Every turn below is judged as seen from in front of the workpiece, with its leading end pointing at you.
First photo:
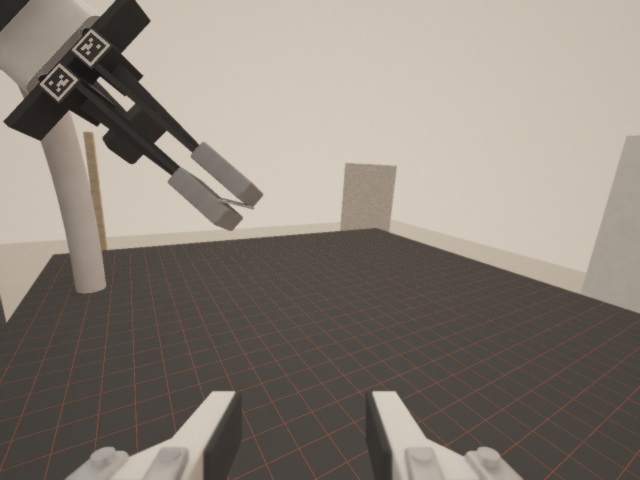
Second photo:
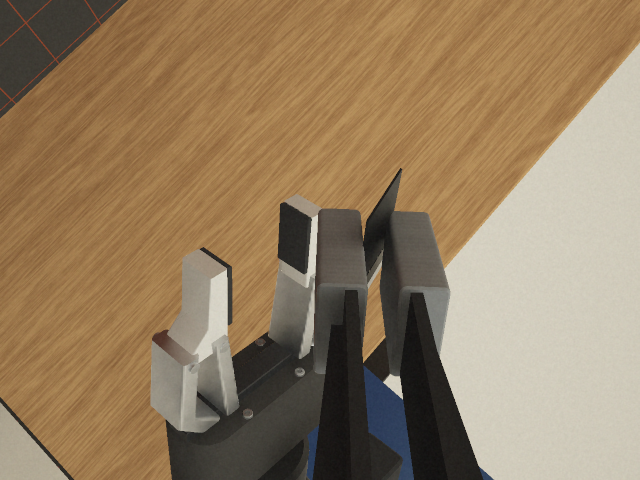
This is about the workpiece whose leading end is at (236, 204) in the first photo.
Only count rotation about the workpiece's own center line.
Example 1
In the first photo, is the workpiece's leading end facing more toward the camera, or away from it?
Toward
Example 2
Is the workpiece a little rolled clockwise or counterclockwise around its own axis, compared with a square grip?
Counterclockwise
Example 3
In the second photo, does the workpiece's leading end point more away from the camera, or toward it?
Away
